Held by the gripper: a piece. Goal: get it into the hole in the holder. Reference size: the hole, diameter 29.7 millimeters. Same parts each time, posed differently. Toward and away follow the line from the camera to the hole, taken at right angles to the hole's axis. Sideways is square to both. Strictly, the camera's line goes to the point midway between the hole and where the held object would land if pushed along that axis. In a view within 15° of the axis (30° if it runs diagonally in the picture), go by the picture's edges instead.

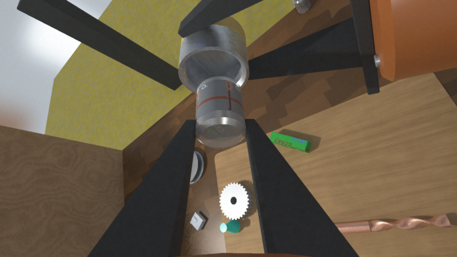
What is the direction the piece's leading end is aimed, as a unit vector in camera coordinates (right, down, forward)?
[-0.06, -0.80, 0.60]

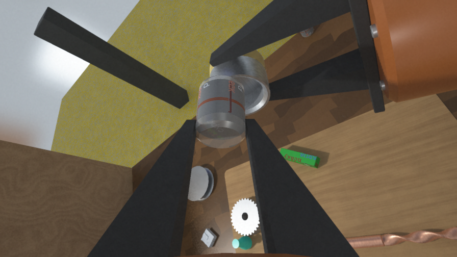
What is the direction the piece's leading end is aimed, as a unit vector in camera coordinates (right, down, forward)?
[0.01, -0.84, 0.54]

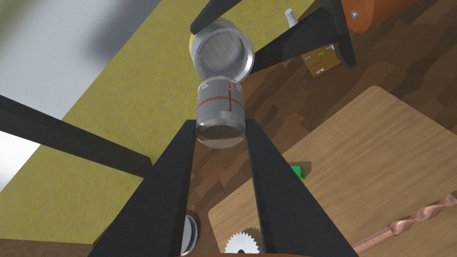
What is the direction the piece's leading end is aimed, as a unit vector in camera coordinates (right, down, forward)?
[-0.03, -0.81, 0.58]

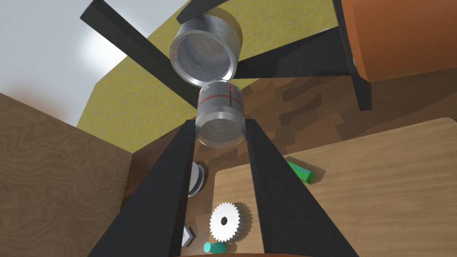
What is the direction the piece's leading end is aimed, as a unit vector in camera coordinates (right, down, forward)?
[-0.02, -0.69, 0.73]

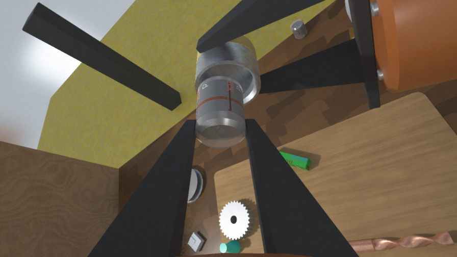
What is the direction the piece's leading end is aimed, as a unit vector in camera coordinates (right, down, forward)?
[-0.03, -0.81, 0.59]

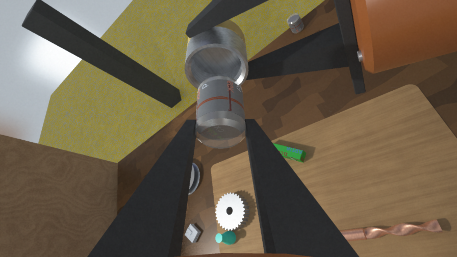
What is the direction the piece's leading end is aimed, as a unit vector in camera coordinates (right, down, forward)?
[-0.03, -0.81, 0.58]

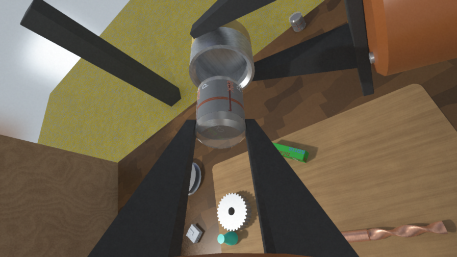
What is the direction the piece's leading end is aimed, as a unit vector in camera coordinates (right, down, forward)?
[-0.03, -0.82, 0.57]

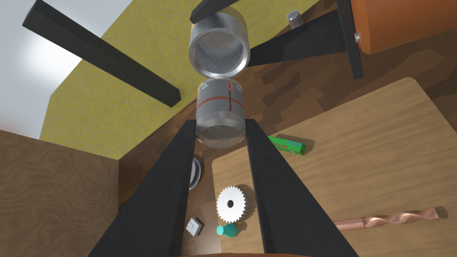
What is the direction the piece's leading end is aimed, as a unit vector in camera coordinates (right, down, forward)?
[-0.03, -0.81, 0.58]
